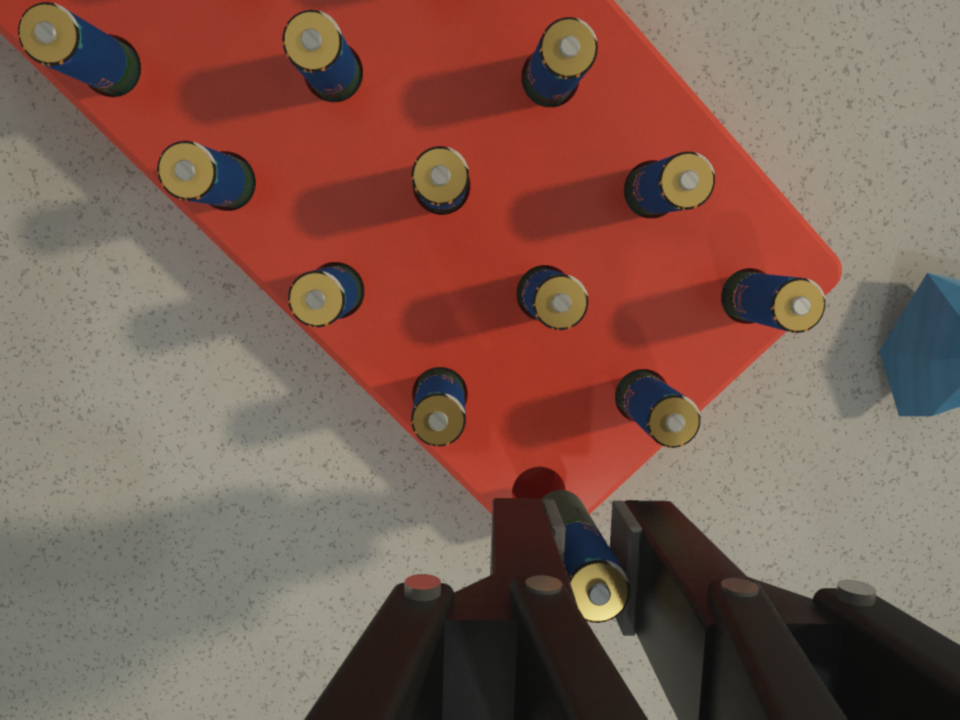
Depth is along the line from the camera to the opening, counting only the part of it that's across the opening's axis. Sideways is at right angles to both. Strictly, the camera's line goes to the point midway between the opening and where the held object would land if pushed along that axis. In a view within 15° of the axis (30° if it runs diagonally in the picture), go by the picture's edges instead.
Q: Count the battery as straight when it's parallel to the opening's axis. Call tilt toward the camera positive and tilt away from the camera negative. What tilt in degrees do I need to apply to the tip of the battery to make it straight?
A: +3°
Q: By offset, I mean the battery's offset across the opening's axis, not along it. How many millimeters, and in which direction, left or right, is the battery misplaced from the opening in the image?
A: 2.8 mm, right
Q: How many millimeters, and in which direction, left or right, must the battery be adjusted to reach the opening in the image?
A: 2.8 mm, left
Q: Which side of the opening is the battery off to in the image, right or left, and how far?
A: Right, 2.8 mm
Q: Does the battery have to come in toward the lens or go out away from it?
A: in
